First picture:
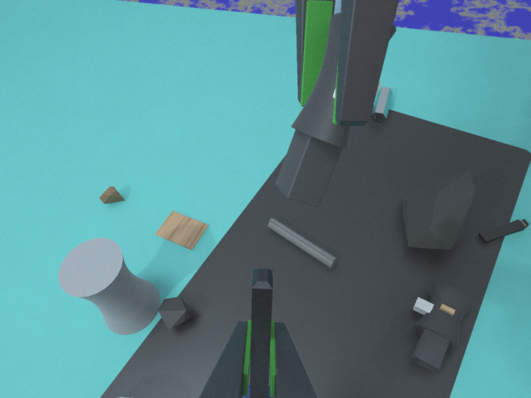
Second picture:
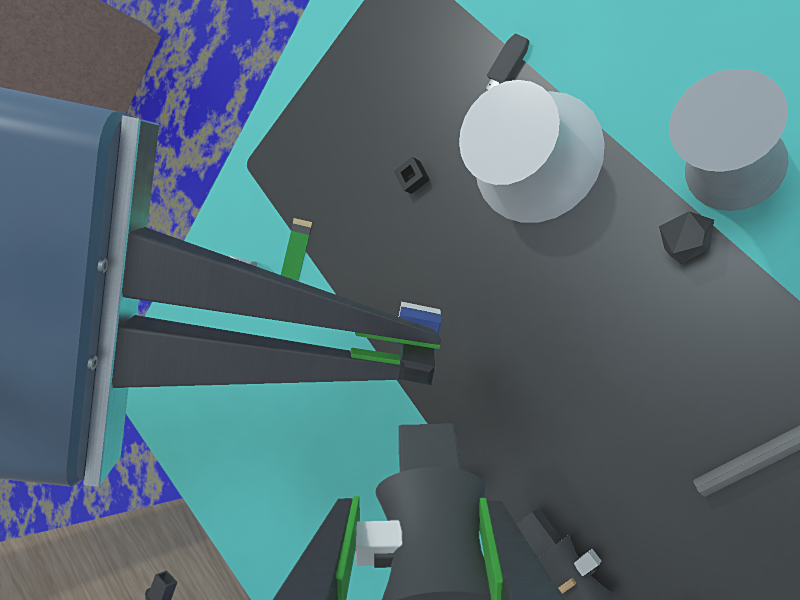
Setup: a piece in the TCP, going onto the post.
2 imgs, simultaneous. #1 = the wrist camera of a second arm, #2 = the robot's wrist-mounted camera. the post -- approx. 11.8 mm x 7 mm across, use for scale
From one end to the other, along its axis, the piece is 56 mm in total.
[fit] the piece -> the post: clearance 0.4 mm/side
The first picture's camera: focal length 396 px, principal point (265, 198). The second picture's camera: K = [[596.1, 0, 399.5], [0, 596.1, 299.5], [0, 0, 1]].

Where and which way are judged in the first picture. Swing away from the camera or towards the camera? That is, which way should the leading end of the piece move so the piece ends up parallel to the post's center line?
Away

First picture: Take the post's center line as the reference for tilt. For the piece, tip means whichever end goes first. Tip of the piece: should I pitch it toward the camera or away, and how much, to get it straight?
Away, 8°

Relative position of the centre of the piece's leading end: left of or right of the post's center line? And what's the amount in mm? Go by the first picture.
Right, 10.1 mm

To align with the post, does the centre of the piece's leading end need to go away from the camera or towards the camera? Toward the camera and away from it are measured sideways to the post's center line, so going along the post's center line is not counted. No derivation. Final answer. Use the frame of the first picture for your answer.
Towards

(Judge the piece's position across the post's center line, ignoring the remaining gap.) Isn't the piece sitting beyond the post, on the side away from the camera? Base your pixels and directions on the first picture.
Yes

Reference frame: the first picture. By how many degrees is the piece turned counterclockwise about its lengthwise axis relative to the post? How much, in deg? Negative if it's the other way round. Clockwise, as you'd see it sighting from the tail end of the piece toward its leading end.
11

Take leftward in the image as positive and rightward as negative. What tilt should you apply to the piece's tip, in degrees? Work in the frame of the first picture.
-17°

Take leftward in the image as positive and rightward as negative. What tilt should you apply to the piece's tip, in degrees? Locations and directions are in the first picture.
-17°
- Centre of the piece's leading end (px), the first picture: (296, 195)
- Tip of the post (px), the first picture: (262, 274)
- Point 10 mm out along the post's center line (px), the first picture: (263, 249)
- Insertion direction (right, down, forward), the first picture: [-0.03, 0.93, 0.36]
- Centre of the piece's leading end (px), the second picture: (425, 438)
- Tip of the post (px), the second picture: (416, 374)
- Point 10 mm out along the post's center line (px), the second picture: (416, 383)
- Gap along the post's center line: 28.0 mm
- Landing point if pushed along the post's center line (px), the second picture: (425, 405)
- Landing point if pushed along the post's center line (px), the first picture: (291, 267)

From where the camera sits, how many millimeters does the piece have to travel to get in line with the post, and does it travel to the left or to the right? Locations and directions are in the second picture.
3.1 mm, to the left

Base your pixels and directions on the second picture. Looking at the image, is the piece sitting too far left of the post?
No

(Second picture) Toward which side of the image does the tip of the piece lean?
Left

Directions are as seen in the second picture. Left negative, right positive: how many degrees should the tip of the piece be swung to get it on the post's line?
4°

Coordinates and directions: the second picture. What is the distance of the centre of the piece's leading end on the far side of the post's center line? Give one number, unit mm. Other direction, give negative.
11.2

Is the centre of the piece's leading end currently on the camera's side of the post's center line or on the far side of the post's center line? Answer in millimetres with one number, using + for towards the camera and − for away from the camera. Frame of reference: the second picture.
-11.2
